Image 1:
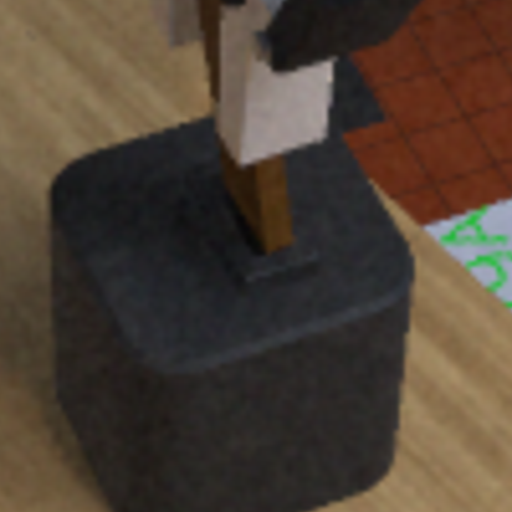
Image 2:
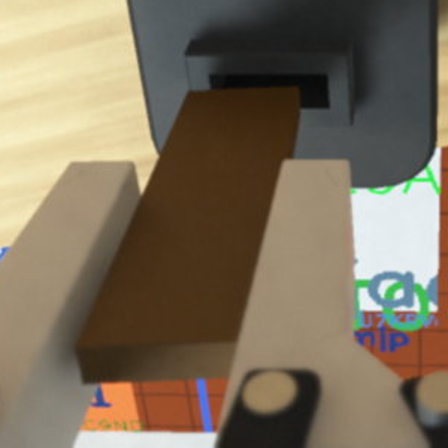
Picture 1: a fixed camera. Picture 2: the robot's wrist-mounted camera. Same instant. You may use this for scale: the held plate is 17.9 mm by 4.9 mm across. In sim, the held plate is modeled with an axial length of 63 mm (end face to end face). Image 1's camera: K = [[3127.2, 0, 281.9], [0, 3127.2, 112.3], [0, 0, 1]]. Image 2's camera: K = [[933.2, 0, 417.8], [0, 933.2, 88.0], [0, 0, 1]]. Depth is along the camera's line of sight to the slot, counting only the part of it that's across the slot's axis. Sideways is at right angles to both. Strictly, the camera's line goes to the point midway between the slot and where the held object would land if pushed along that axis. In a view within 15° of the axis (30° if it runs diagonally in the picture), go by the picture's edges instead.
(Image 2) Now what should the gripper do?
Swing the held plate's tail end 6.8 degrees away from the camera, pivoting on its tip. Move the held plate 3 mm right and 1 mm towards the camera. Then slide it straight in.
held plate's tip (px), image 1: (258, 213)
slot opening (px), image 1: (249, 210)
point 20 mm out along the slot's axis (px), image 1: (252, 133)
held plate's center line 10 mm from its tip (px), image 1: (253, 174)
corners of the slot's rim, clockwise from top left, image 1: (208, 176), (244, 164), (291, 246), (254, 258)
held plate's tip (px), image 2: (245, 101)
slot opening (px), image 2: (269, 91)
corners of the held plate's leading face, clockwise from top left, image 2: (188, 90), (298, 86), (300, 113), (191, 117)
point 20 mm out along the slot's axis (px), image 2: (248, 159)
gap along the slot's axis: 3 mm
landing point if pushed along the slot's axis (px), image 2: (248, 91)
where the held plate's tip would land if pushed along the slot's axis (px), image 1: (258, 225)
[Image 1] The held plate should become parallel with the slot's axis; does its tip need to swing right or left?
left
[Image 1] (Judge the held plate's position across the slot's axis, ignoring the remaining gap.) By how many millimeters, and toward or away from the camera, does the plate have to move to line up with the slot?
3 mm away from the camera.
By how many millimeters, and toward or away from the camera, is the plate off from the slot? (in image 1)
3 mm toward the camera.
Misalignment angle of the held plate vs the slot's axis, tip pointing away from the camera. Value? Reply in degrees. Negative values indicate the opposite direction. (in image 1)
-0.6
